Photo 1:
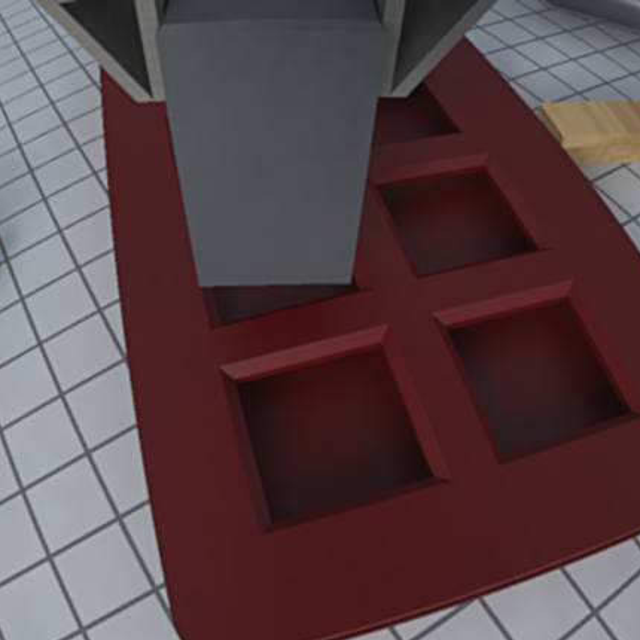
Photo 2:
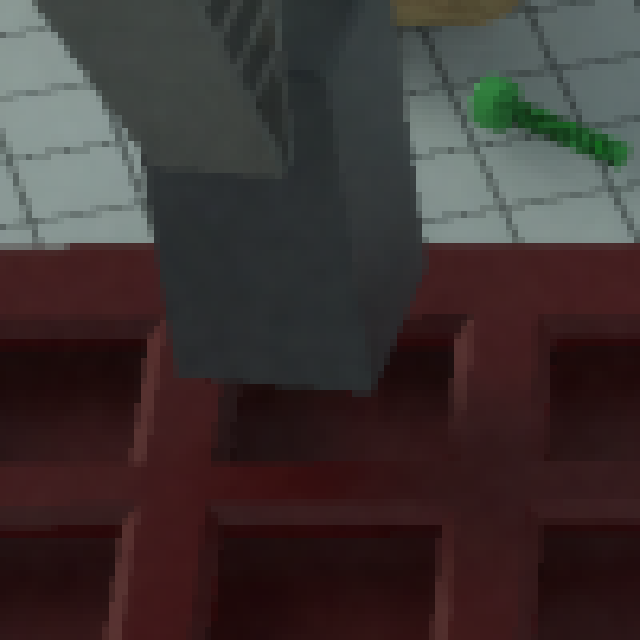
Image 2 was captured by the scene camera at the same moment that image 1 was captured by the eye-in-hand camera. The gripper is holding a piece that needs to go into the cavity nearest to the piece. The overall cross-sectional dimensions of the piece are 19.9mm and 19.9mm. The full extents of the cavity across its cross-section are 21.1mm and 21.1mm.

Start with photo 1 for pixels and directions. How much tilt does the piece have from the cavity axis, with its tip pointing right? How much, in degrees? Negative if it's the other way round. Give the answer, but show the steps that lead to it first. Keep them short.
Tip at (273, 230)
30 mm back along its center line: (271, 51)
If it were straight, that would be at (250, 45)
The difference has a component of 19.8 px right
At about 9.41 px/mm, that's 19.8 / 9.41 = 2.1 mm
Its upper end leans asin(2.1 / 30) = 4° that way, so its tip points left
=> -4

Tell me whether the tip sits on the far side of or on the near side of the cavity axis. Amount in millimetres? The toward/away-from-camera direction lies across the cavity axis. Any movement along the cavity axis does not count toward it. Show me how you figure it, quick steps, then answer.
Photo 1: tip at (273, 230), cavity at (273, 248)
Photo 2: tip at (304, 325), cavity at (344, 387)
Let g be the gap along the axis, d the offset away from photo 1's camera, and s the offset to the right in photo 1
s ≈ 0.4 mm
In photo 1 it looks 2.5 mm out along the axis: 0.67 g + 0.74 d = 2.5
In photo 2 it looks 6.3 mm out along the axis: 0.8 g - 0.14 d - 0.58 s = 6.3
Solving: g = 7.6 mm, d = -3.5 mm
=> 3.5 mm to the near side

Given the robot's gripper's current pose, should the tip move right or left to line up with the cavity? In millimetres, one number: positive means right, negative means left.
-0.4

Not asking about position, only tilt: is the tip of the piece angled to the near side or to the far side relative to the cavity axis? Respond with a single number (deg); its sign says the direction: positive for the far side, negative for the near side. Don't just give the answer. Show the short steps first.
Tip at (273, 230)
30 mm back along its center line: (271, 51)
If it were straight, that would be at (250, 45)
The difference has a component of 7.8 px to the near side
At about 4.42 px/mm, that's 7.8 / 4.42 = 1.8 mm
Its upper end leans asin(1.8 / 30) = 3° that way, so its tip points to the far side
=> +3

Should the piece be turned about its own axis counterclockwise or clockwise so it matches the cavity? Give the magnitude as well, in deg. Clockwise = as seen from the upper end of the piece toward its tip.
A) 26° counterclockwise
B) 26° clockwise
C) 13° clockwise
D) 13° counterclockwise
D

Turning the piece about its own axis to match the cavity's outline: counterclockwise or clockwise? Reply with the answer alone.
counterclockwise
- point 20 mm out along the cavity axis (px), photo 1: (259, 147)
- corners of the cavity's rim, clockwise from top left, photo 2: (244, 325), (455, 324), (445, 451), (229, 452)
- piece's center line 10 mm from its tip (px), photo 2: (292, 247)
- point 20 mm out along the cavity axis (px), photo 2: (335, 222)
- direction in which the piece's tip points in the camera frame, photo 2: [0.04, 0.80, 0.59]
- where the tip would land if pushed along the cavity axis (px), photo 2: (307, 387)
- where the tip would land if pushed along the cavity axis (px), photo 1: (278, 265)
